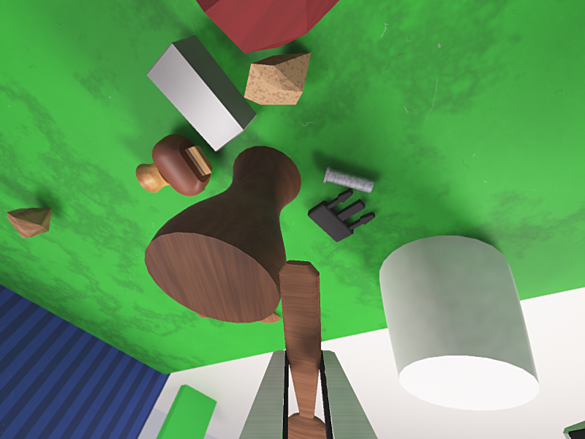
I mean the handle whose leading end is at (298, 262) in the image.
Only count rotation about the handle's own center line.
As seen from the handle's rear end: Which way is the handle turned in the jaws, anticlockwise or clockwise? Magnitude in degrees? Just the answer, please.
anticlockwise, 15°
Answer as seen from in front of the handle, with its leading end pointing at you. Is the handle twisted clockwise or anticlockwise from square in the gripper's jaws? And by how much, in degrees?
clockwise, 15°
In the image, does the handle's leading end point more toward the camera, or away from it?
toward
